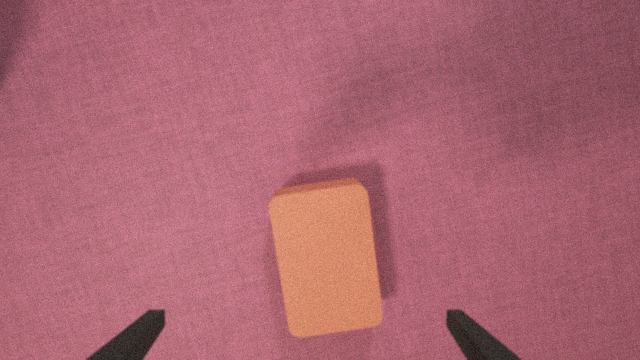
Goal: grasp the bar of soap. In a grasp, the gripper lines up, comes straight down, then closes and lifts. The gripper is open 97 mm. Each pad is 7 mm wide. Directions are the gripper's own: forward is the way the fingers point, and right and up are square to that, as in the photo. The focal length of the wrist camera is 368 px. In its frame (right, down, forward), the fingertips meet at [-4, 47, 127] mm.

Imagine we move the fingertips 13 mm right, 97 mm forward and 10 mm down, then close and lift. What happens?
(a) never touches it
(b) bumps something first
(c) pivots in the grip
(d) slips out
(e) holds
e

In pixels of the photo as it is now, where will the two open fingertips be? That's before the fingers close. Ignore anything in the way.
[249, 248] and [407, 249]
